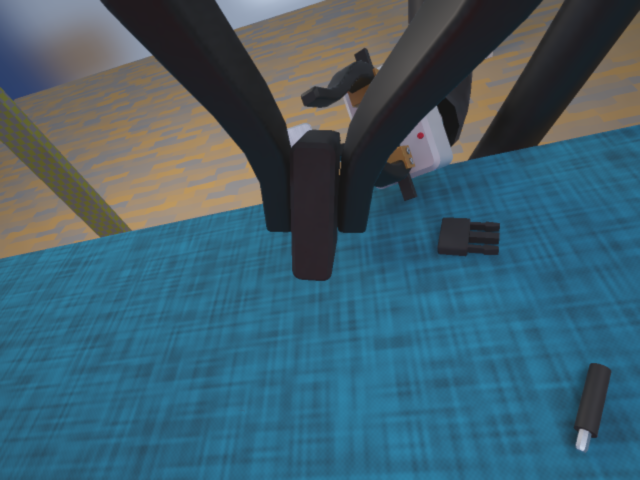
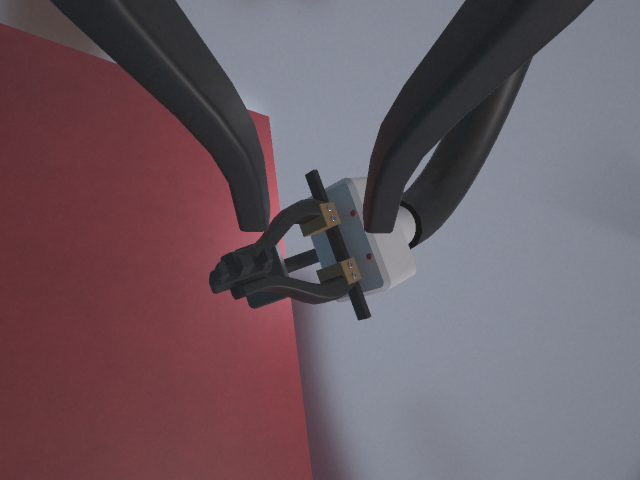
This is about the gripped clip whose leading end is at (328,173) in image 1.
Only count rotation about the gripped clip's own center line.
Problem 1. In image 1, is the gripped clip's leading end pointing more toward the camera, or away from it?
Away

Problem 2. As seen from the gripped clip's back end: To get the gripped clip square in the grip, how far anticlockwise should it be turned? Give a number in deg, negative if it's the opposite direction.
0
